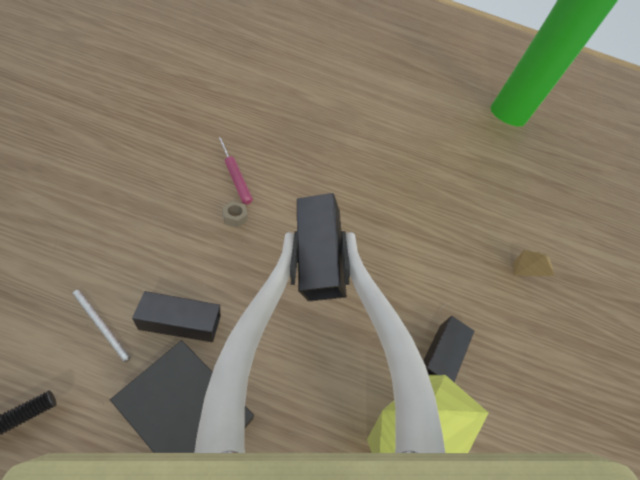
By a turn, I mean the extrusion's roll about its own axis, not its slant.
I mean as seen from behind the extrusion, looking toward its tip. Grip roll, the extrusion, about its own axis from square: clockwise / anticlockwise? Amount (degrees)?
13 degrees anticlockwise

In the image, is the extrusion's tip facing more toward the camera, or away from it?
Away

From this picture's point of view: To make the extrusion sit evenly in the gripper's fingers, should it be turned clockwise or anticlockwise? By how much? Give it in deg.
13 degrees clockwise
